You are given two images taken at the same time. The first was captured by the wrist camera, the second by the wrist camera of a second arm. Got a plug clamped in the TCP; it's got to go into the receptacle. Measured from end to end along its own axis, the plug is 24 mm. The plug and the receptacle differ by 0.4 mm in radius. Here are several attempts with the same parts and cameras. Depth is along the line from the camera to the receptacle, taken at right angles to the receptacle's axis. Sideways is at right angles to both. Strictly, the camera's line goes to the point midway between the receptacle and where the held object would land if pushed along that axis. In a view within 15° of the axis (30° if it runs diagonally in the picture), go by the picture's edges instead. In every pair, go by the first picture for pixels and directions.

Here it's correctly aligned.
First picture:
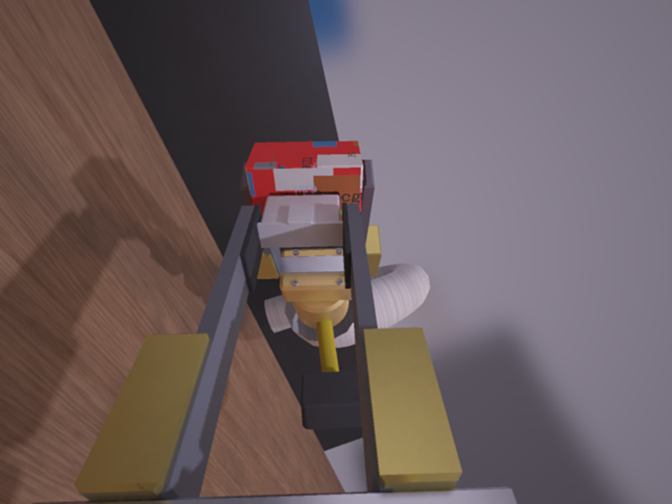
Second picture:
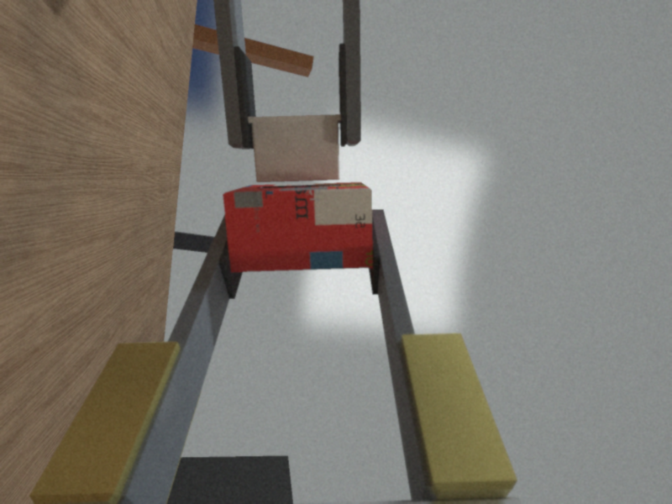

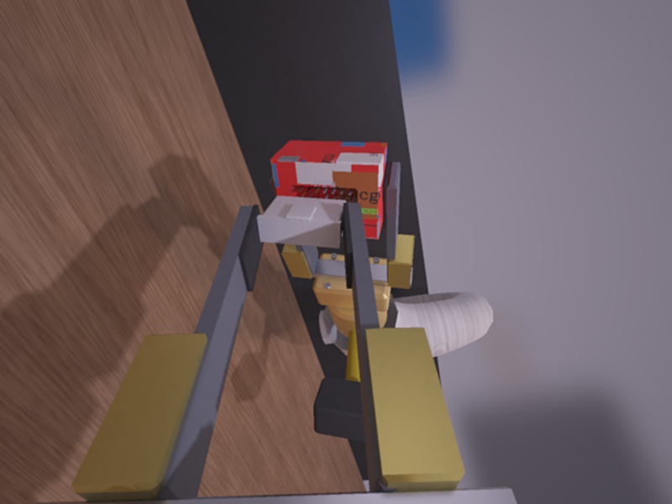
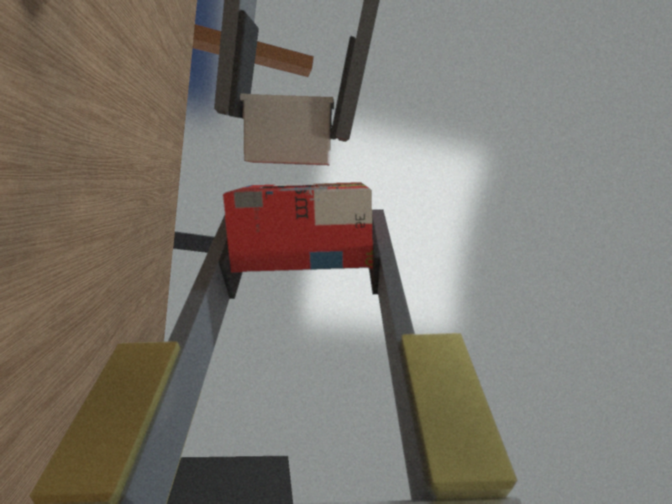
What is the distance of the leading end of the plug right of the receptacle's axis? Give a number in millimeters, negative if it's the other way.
-2.6

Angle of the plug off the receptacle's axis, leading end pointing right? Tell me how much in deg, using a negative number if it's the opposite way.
-2

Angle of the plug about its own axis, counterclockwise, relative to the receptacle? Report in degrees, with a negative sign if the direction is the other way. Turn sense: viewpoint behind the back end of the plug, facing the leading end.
-2

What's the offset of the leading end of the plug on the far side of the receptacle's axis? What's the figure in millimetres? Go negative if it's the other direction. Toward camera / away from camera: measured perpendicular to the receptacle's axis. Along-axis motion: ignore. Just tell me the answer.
+3.1
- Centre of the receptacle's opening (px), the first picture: (323, 198)
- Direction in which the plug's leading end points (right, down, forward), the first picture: [0.15, -0.52, 0.84]

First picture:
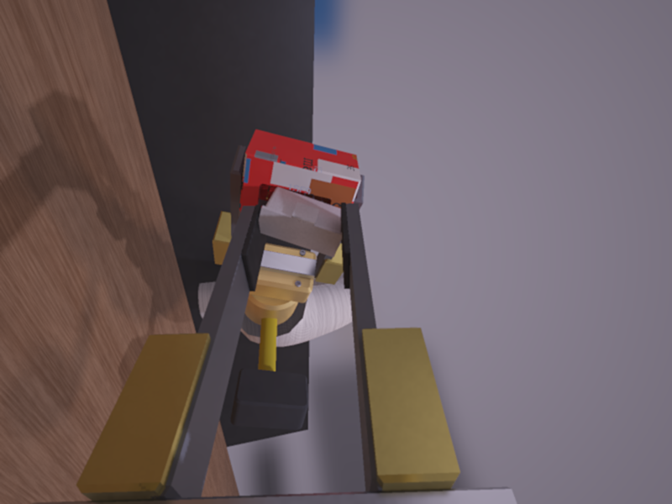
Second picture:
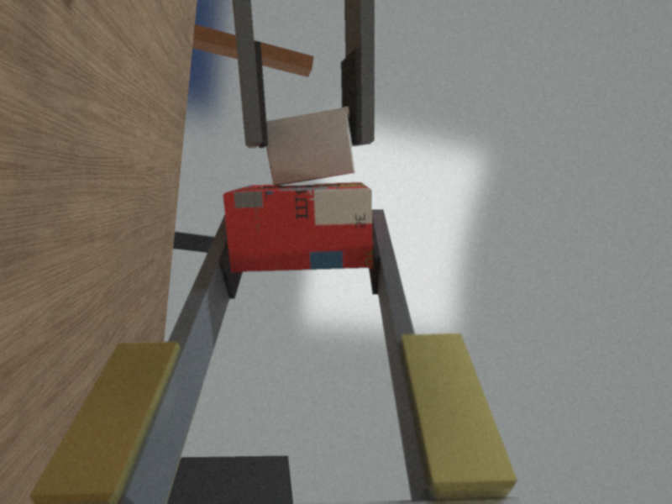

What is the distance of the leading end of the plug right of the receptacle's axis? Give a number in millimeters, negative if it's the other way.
+6.3

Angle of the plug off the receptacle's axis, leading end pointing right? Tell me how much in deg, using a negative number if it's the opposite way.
+7

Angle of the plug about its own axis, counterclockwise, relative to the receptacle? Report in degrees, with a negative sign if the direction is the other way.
-4

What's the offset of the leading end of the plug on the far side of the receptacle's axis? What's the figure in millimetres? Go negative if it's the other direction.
+0.9
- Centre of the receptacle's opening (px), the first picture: (294, 202)
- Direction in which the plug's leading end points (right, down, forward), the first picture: [0.08, -0.54, 0.84]

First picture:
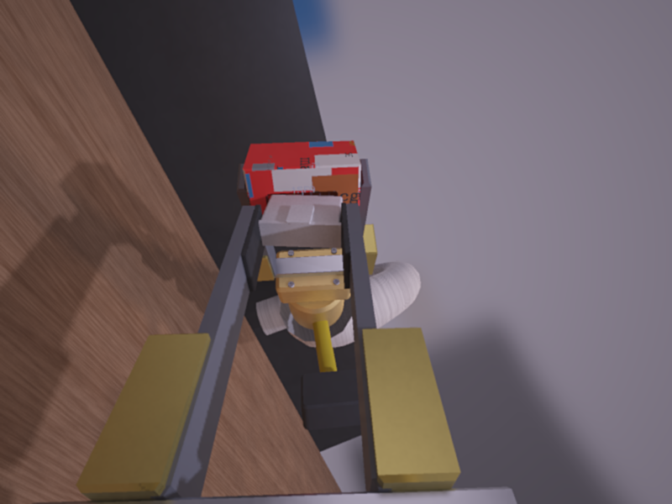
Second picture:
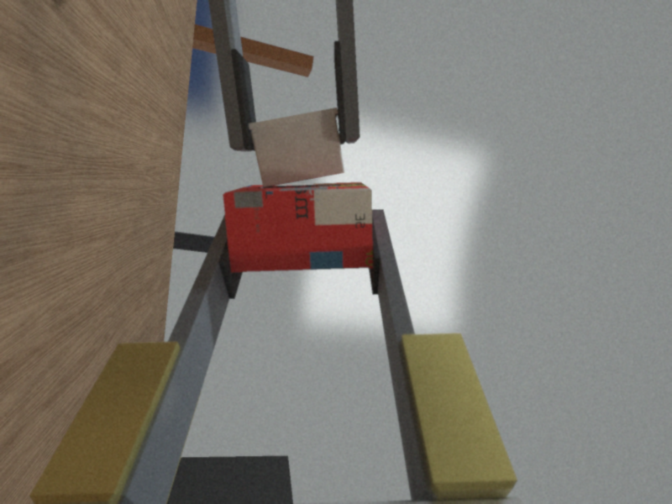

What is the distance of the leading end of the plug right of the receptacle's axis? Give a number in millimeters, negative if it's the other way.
+2.2

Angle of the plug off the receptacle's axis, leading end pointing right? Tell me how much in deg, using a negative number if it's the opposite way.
+8

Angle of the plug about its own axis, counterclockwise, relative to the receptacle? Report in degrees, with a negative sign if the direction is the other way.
0

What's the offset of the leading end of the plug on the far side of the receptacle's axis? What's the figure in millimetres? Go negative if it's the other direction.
-0.3
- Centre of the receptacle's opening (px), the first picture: (302, 203)
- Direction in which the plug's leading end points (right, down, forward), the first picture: [0.07, -0.62, 0.78]

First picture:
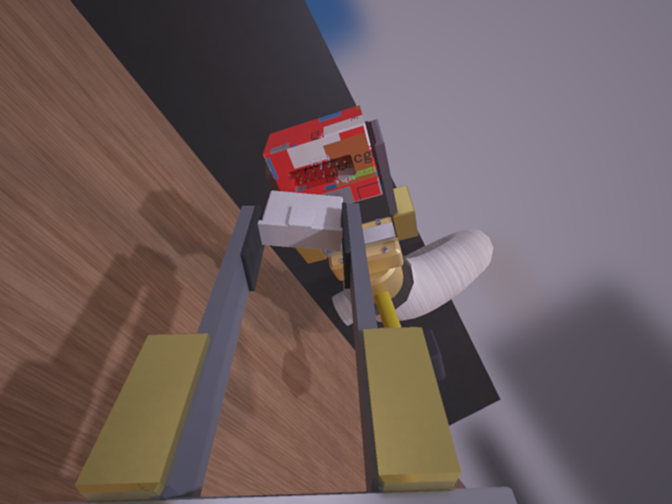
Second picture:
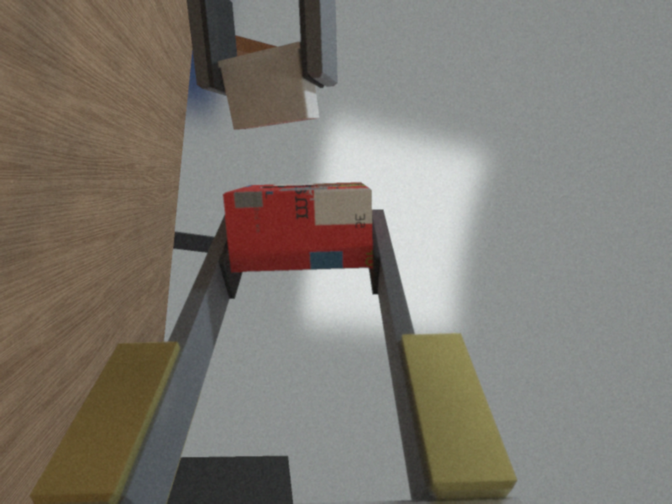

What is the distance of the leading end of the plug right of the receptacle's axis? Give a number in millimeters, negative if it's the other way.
-6.8

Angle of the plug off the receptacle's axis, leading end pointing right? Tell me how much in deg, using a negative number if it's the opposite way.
+4

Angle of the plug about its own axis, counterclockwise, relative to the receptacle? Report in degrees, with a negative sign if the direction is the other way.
-21

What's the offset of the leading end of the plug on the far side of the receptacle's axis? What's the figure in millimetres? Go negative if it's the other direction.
+3.7
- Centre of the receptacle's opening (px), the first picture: (322, 173)
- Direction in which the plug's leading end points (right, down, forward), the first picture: [0.05, -0.70, 0.71]

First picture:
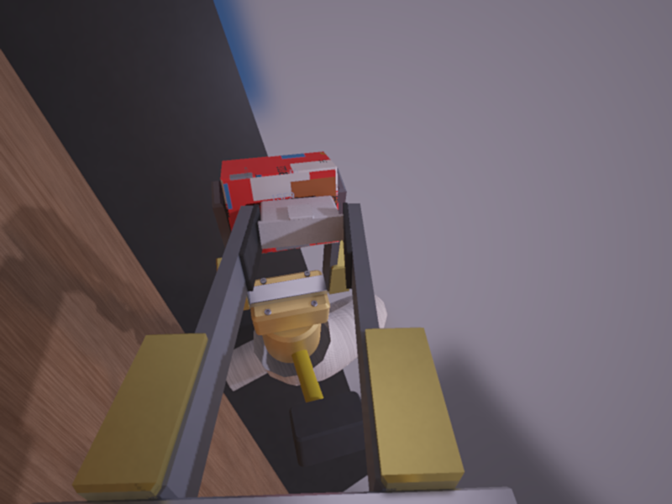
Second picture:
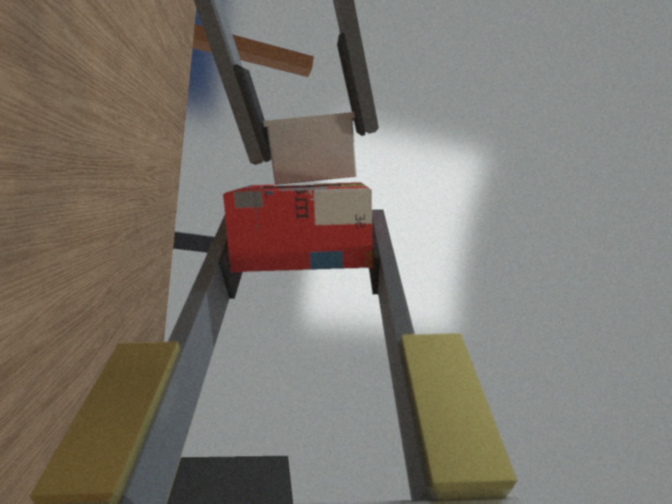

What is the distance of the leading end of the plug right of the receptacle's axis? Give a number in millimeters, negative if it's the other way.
+6.8

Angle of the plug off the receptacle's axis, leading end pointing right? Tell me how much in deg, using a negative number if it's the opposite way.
+4

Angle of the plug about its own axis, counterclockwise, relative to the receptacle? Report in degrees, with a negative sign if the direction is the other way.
-1
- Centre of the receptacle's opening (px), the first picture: (282, 211)
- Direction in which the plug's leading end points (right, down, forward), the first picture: [-0.18, -0.50, 0.85]
